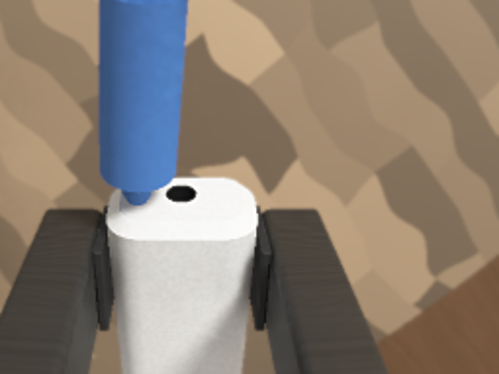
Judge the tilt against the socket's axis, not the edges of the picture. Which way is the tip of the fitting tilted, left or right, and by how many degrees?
Left, 4 degrees
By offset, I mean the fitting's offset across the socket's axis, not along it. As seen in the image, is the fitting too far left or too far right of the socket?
Too far left
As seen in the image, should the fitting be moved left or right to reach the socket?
Right
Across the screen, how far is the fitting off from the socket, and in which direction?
7.2 mm to the left
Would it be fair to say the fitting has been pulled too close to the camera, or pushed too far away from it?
pulled
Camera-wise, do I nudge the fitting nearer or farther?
farther
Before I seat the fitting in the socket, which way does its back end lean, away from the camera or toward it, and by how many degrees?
Toward the camera, by 2 degrees.
